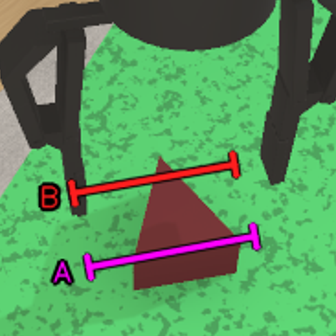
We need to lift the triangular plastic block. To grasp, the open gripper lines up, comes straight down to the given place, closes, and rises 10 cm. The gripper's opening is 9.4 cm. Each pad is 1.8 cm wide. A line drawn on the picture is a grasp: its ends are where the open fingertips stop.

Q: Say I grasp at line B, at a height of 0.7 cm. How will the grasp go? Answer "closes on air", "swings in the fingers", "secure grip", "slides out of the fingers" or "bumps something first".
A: secure grip
